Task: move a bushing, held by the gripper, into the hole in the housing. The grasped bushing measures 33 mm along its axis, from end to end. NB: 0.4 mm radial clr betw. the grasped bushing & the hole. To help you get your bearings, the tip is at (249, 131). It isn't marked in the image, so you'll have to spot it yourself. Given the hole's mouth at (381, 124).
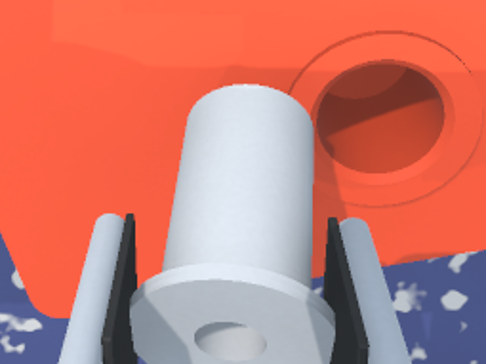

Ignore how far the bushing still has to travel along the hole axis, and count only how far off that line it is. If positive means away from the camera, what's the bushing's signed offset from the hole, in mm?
-6 mm

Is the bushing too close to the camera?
Yes.

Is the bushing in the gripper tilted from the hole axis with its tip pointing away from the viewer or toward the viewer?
Toward

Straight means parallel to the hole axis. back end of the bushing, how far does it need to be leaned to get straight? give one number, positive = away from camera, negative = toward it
-15°

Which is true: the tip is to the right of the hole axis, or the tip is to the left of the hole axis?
Left

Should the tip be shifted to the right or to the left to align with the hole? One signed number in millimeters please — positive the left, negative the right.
-18

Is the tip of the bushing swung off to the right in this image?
Yes.

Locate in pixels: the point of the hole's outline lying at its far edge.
(388, 177)

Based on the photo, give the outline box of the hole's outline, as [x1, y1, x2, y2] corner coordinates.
[317, 67, 446, 177]

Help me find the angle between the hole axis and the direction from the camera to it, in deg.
30°

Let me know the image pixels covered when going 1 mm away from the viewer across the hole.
6.0

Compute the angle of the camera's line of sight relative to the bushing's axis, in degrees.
46°

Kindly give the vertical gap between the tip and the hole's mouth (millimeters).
7 mm

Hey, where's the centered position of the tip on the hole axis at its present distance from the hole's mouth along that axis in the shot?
(388, 147)

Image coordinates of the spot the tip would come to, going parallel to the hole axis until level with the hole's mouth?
(248, 109)
